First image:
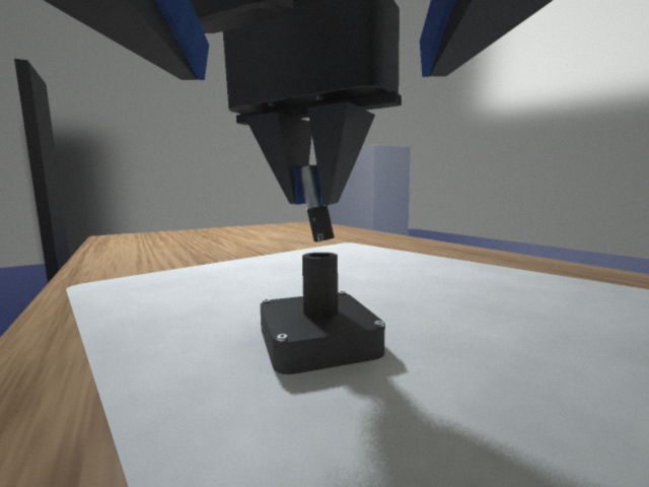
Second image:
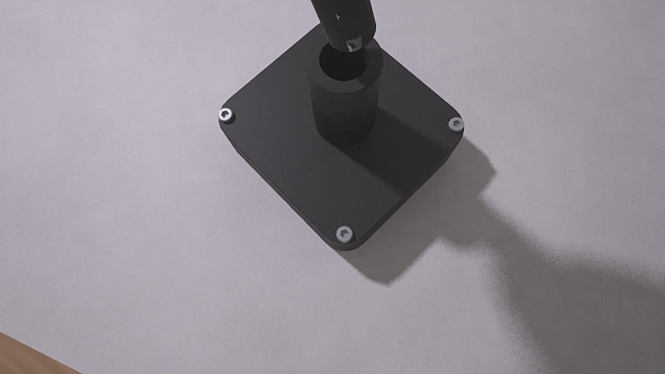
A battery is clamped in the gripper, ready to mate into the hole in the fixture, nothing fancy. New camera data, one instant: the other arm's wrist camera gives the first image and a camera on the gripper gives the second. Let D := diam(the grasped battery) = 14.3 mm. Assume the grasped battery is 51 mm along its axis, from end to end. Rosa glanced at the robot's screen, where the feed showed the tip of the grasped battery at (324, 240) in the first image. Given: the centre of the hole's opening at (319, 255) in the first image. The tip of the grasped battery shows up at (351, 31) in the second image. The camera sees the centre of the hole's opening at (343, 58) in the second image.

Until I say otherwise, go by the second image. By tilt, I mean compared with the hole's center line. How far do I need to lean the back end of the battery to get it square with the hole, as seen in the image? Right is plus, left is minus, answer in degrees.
13°
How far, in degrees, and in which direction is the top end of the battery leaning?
13° to the left
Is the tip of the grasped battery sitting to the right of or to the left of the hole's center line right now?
right
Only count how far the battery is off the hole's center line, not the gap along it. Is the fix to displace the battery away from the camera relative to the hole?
No
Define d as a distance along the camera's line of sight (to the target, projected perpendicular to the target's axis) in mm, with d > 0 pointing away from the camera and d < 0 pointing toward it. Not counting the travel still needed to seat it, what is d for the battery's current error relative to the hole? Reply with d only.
2.5
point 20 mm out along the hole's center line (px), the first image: (319, 225)
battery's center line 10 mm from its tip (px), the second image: (343, 7)
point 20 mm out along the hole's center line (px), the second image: (343, 14)
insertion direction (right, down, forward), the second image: [0.03, 0.29, 0.96]
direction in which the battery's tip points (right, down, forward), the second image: [0.26, 0.28, 0.92]
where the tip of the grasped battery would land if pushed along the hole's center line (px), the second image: (351, 51)
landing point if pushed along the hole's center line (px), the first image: (324, 254)
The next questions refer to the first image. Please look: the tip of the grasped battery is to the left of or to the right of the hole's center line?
right
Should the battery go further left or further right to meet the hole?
left
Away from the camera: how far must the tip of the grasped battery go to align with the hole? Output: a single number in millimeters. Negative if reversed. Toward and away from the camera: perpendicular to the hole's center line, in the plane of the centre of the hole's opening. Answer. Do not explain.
-1.1
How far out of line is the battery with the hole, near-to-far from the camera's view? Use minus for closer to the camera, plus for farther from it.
+1.1 mm
